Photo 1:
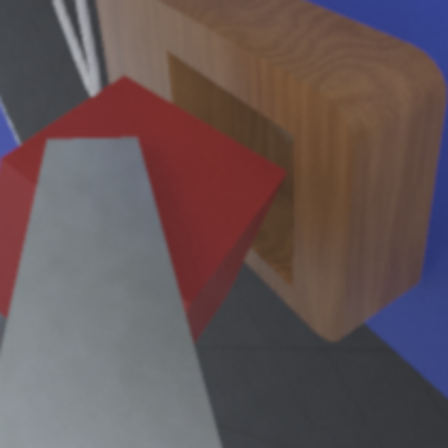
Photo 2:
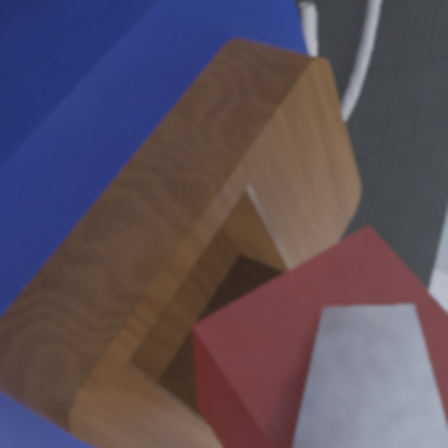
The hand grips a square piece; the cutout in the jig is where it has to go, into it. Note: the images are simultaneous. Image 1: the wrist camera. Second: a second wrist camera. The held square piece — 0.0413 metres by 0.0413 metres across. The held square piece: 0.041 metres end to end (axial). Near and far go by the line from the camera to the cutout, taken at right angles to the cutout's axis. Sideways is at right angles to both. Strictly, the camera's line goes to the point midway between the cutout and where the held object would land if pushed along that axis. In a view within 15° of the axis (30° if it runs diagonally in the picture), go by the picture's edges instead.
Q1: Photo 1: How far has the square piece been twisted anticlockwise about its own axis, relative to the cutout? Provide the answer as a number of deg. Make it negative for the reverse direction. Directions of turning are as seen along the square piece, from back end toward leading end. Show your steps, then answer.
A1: Across its leading end, its midline runs from x=107, y=139 to x=254, y=238
Matched to the cutout, that would run from x=105, y=157 to x=259, y=219
So it's rolled about 16° clockwise
So: -16
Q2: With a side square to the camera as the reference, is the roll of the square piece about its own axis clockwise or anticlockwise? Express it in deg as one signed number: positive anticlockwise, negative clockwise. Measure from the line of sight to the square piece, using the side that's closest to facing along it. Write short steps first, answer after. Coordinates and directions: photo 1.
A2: Across its leading end, its midline runs from x=107, y=139 to x=254, y=238
Square to the camera, that would run from x=114, y=123 to x=242, y=253
So it's rolled about 17° anticlockwise
So: 17
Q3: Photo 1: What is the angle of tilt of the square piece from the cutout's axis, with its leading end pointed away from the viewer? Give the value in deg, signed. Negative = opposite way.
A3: 24
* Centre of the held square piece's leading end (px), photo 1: x=176, y=185
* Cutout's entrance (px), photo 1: x=226, y=162
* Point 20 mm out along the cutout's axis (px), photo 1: x=156, y=199
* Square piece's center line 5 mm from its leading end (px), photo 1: x=165, y=197
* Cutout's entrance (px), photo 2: x=228, y=311
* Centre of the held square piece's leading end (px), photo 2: x=279, y=319
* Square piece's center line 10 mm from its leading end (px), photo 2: x=306, y=355
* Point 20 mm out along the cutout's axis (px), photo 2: x=302, y=344
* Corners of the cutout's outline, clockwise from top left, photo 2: x=249, y=188, x=294, y=275, x=209, y=421, x=130, y=363
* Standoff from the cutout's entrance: 13.1 mm
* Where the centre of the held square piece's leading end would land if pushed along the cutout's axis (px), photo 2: x=231, y=298
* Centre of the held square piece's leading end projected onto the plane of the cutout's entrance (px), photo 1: x=220, y=163
